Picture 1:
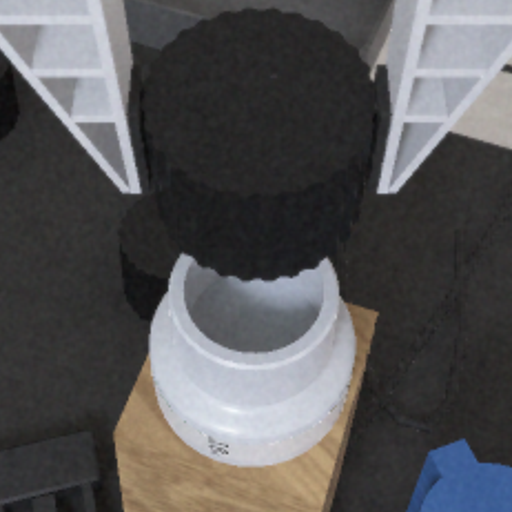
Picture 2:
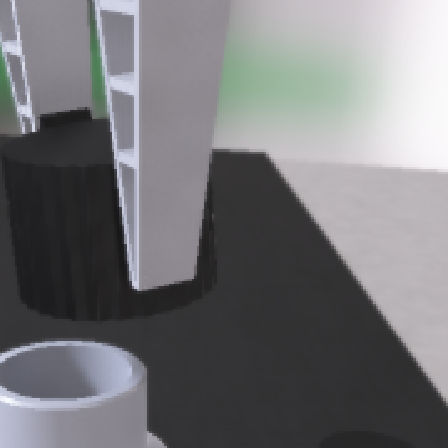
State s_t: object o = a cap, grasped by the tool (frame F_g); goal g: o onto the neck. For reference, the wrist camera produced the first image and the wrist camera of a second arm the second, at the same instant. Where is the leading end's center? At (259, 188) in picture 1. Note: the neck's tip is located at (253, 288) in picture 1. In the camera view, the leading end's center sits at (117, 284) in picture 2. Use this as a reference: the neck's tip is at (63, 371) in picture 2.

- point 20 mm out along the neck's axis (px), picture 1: (255, 236)
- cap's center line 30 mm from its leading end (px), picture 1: (259, 99)
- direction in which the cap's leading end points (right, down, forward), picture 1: [0.00, 0.57, 0.82]
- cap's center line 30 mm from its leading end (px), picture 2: (105, 145)
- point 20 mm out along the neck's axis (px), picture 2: (60, 283)
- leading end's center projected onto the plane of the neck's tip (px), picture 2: (118, 362)
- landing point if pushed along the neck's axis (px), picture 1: (257, 238)

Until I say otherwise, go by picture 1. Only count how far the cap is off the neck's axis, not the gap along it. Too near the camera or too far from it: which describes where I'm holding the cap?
Too far from it.

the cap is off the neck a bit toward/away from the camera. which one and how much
away, 12.7 mm

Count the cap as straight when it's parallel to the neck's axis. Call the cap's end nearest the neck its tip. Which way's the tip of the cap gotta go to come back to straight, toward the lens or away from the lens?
Toward

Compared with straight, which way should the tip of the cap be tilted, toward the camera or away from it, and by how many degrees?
Toward the camera, 4°
